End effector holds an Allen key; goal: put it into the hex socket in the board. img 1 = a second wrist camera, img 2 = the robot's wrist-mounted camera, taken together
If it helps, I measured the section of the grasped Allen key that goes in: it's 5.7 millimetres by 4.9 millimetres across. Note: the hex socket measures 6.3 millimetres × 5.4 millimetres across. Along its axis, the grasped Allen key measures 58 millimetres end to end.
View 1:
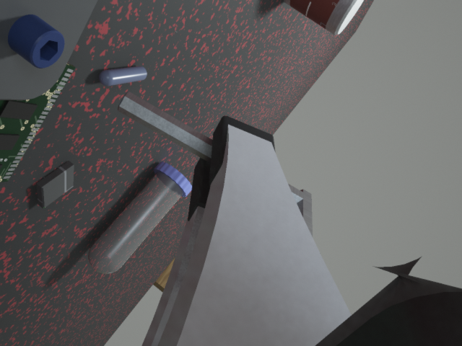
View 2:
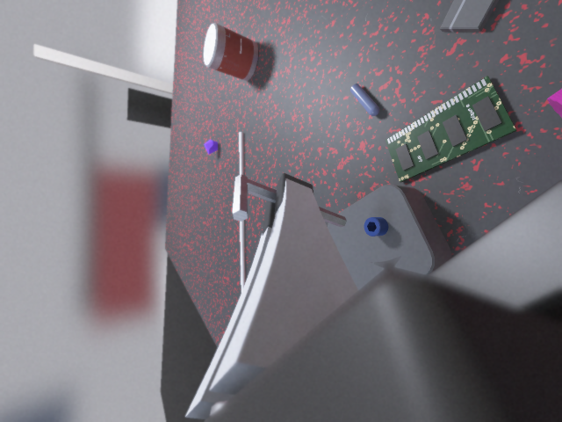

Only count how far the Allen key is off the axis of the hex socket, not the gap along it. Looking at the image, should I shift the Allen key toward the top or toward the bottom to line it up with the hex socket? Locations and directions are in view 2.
Shift it toward the bottom of the image.
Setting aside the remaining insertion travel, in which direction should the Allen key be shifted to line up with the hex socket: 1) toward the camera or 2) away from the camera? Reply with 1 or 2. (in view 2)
1
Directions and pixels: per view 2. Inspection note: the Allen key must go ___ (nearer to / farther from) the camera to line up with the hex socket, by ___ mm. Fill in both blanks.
Nearer to, 1.0 mm
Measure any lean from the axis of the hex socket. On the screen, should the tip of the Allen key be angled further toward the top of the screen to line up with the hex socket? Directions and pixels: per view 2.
Yes
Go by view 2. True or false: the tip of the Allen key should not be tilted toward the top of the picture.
False
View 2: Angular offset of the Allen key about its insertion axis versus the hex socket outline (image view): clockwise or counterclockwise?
counterclockwise
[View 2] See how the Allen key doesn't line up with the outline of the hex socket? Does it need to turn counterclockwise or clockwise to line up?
clockwise
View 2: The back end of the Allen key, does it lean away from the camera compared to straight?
Yes
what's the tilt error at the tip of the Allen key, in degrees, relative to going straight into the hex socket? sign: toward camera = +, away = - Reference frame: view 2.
+9°
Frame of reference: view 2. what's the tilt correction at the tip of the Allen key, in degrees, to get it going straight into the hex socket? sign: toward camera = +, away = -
-9°
